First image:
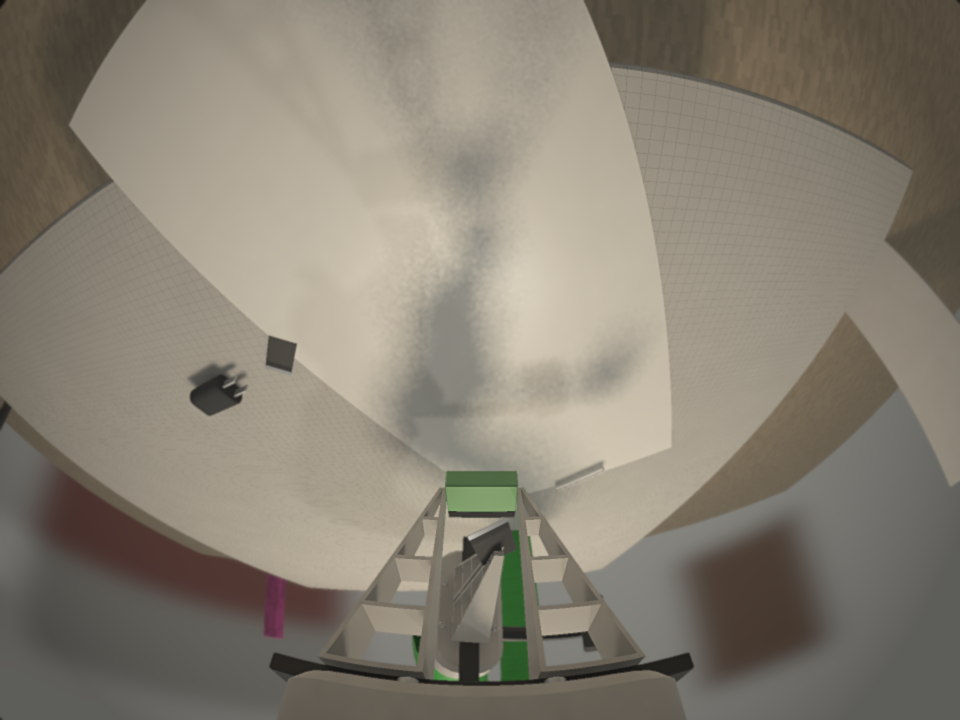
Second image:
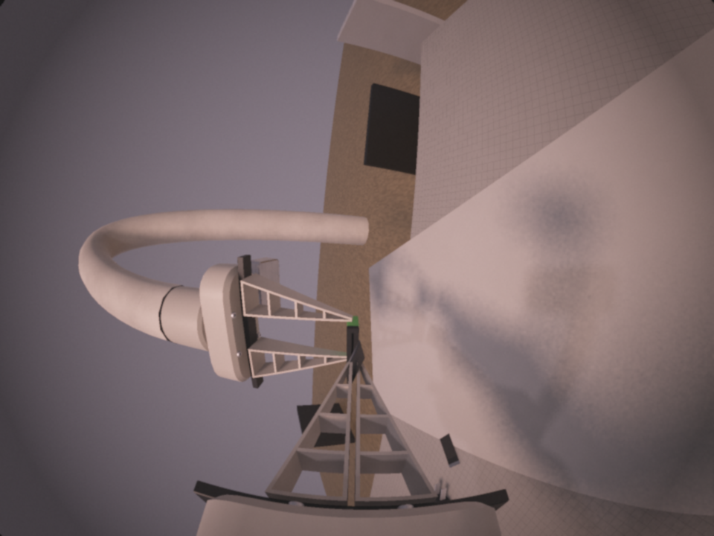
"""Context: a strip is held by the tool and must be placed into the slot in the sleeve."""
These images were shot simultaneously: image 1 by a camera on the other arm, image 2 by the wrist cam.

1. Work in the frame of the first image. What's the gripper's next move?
Swing the strip's back end 11.8° to the left and 2.2° toward the viewer, pivoting on its tip. Twist it 24.2° anticlockwise, as seen from its back end. Shift the strip 2.7 mm to the left. Then guide it straight in.

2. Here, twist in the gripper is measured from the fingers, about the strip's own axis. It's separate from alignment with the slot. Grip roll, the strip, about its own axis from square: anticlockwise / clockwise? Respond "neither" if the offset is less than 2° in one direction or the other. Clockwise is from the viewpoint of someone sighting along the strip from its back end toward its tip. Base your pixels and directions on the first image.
Clockwise
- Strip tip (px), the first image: (487, 526)
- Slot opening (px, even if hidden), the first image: (481, 510)
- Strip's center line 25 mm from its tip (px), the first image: (496, 548)
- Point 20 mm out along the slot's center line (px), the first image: (481, 532)
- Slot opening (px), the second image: (352, 347)
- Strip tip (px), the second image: (352, 353)
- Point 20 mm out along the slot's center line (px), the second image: (352, 361)
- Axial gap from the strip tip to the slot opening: 14.3 mm
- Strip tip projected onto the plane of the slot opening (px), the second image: (352, 343)
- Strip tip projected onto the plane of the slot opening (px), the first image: (487, 510)
